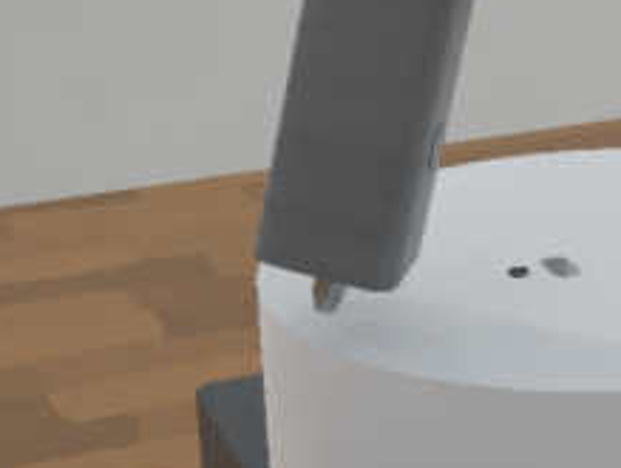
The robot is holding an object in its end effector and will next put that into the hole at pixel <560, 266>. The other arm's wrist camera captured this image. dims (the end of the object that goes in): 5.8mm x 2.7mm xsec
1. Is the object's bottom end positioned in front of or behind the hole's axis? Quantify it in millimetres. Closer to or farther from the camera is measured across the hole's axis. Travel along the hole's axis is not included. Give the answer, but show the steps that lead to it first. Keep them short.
Tip at (328, 305), hole at (560, 266)
Gap along the axis ≈ 1.6 mm
Pushed straight in, it lands at (329, 321)
Its miss has a component of 41.1 px toward the viewer
Scale that way ≈ 3.77 px/mm
Offset = 41.1 / 3.77 = 10.9 mm
Answer: in front, 10.9 mm
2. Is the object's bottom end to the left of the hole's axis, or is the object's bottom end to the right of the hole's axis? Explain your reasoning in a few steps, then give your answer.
Tip at (328, 305), hole at (560, 266)
Gap along the axis ≈ 1.6 mm
Pushed straight in, it lands at (329, 321)
Its miss has a component of 233.7 px to the left
Scale that way ≈ 10.98 px/mm
Offset = 233.7 / 10.98 = 21.3 mm
Answer: left
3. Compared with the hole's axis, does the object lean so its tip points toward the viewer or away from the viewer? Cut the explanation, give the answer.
away
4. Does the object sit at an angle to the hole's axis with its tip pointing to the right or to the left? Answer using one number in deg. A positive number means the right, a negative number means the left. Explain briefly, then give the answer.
Tip at (328, 305)
20 mm back along its center line: (371, 93)
If it were straight, that would be at (314, 86)
The difference has a component of 56.8 px to the right
At about 11.76 px/mm, that's 56.8 / 11.76 = 4.8 mm
Its upper end leans asin(4.8 / 20) = 14° that way, so its tip points to the left
Answer: -14
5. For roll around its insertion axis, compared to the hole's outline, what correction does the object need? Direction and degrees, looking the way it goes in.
Counterclockwise 31°
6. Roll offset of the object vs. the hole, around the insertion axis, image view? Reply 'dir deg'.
cw 31
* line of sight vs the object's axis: 67°
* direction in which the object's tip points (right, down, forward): [-0.23, 0.94, 0.25]
